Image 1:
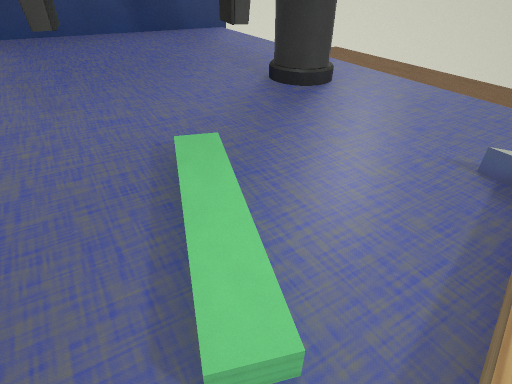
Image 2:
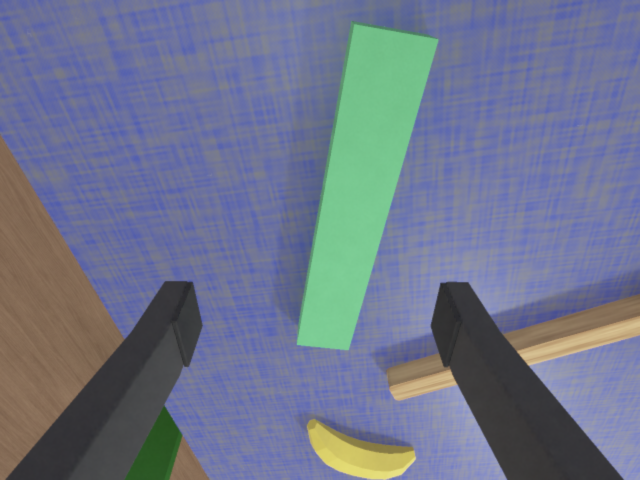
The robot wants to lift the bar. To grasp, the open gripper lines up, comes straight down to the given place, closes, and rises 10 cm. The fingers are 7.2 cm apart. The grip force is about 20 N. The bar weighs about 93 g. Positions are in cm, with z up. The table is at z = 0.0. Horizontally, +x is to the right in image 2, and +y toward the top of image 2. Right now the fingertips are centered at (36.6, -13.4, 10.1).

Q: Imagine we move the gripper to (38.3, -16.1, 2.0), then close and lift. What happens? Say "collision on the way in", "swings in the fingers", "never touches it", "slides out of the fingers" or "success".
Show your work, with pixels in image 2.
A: Open fingertips: (280, 235) and (419, 235)
Their height above the table: 2.0 cm
Way in: clear.
Between the pads: nothing. They close 0.4 cm short of it.
Answer: never touches it
